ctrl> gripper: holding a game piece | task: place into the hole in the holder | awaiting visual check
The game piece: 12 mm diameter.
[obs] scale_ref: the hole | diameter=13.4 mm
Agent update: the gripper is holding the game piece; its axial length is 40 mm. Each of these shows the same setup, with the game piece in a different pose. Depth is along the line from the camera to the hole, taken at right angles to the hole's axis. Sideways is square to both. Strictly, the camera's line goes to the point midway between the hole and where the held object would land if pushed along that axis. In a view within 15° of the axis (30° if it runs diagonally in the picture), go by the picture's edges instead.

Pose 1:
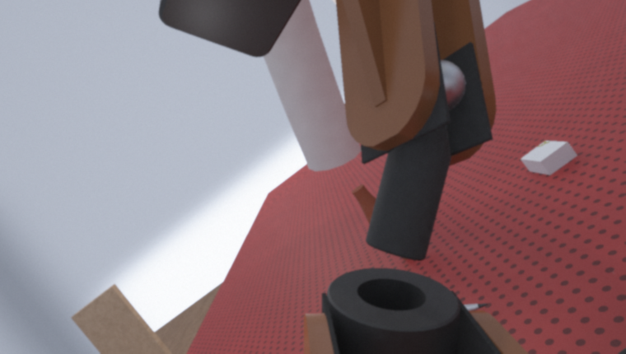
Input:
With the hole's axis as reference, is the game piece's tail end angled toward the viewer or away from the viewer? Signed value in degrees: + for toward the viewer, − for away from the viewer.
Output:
-13
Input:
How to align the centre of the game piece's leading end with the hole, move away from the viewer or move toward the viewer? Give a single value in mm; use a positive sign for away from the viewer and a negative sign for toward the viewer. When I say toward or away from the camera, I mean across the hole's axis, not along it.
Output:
-1.9
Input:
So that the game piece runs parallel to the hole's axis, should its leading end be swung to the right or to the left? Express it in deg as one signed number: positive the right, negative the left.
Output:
12
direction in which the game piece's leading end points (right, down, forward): [-0.25, 0.97, 0.00]

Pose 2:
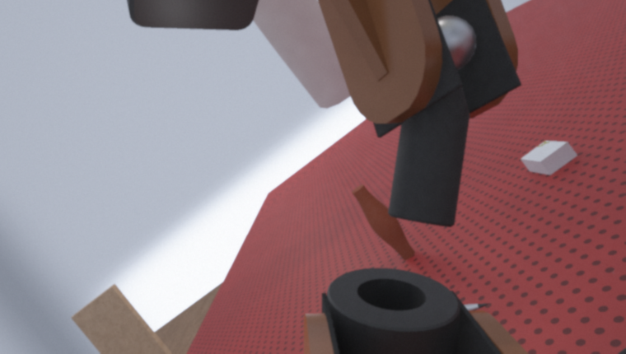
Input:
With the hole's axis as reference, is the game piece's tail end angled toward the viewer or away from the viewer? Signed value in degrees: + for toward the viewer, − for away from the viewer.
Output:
-14
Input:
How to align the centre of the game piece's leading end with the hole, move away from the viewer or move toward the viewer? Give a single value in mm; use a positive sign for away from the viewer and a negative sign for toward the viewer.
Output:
0.6
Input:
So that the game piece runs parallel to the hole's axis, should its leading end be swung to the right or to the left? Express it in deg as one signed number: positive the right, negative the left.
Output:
6
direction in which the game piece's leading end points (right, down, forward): [-0.16, 0.99, -0.04]

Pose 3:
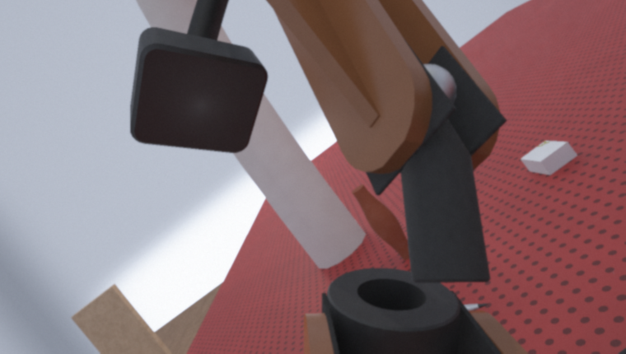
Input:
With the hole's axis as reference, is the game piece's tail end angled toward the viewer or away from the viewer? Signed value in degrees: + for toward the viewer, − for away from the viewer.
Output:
-25
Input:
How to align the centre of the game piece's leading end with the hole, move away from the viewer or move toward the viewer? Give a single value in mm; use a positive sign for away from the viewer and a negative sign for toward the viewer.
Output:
10.9
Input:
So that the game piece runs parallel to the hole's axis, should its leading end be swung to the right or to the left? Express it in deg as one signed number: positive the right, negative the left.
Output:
-8
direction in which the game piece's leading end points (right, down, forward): [0.01, 0.96, -0.29]

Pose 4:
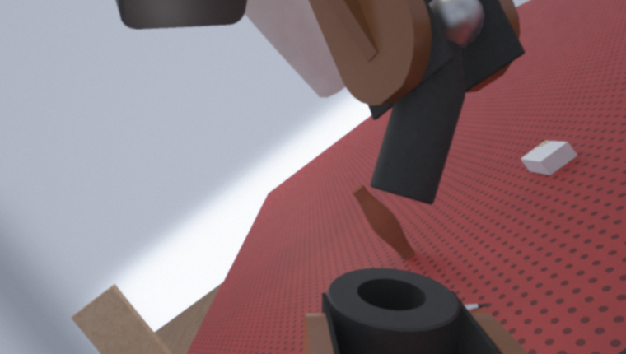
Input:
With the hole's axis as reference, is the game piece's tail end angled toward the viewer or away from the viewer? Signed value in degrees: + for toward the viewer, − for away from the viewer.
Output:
-13
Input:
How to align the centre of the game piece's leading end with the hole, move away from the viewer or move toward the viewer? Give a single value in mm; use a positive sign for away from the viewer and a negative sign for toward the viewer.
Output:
1.5
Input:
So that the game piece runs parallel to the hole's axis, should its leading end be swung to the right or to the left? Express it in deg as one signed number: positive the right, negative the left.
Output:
14
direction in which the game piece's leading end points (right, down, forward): [-0.28, 0.96, 0.01]

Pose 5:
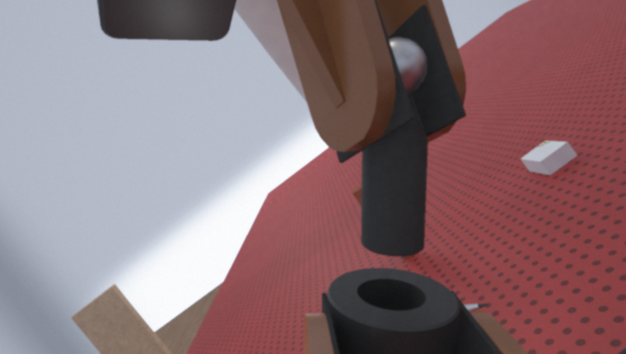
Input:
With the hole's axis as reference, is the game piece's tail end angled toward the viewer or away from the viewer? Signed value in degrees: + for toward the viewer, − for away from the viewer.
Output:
0
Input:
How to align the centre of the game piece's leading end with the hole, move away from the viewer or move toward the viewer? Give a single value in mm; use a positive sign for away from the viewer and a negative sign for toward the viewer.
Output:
0.0
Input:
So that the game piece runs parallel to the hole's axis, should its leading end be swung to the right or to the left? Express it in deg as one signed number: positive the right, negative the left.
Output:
0
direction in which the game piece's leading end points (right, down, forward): [0.02, 0.99, 0.15]

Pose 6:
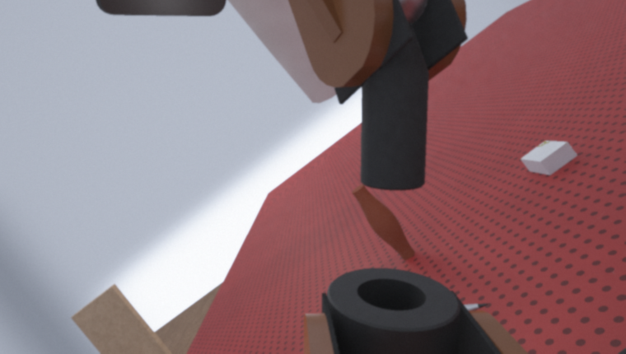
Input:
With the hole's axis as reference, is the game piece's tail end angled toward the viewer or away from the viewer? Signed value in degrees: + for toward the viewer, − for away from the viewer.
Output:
0
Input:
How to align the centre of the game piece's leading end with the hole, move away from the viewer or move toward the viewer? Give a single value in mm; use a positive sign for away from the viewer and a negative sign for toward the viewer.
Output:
-0.5
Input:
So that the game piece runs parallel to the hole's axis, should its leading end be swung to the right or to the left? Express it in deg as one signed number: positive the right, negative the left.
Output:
0
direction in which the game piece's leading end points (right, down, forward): [0.02, 0.99, 0.15]

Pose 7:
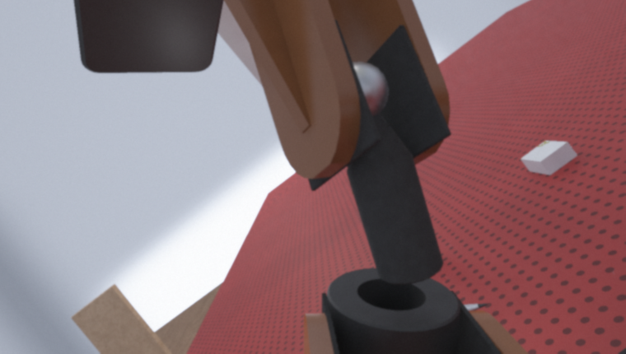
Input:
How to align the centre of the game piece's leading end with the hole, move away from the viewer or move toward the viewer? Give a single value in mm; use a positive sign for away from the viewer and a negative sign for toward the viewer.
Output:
3.9
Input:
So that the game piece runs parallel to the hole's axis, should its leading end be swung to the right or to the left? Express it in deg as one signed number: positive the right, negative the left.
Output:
-17
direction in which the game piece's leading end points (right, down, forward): [0.31, 0.95, 0.10]

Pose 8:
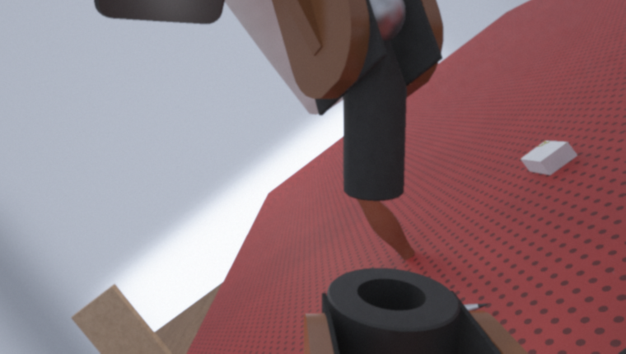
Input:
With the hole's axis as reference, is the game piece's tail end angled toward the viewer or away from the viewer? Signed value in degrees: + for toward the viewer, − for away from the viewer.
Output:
4
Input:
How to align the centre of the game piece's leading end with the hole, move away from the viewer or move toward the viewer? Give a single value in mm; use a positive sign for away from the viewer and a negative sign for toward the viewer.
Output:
-3.3
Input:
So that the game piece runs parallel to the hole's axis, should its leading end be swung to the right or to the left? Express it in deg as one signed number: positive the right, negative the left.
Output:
0
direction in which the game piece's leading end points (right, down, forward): [0.04, 0.98, 0.21]
